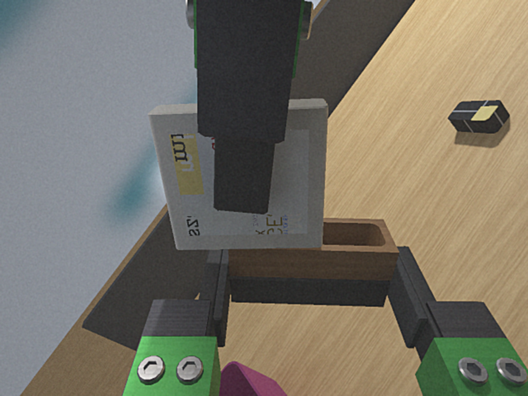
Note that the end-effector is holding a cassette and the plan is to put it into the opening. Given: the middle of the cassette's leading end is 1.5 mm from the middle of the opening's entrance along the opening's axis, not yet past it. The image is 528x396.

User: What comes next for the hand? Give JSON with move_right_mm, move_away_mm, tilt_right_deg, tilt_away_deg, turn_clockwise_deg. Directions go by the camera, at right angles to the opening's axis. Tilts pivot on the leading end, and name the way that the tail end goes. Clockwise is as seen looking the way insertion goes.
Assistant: {"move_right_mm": 17.9, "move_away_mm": 7.2, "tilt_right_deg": 3, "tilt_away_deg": -3, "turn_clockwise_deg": 0}
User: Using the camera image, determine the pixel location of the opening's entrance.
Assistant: [310, 232]
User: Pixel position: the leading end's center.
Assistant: [249, 240]
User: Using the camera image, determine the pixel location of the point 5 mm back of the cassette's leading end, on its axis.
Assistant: [248, 225]
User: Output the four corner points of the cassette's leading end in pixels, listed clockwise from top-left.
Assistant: [183, 233], [319, 230], [322, 248], [175, 250]
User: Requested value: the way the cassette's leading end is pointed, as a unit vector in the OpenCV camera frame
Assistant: [0.05, 0.88, 0.48]
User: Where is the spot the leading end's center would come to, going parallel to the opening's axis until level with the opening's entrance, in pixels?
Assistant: [249, 244]
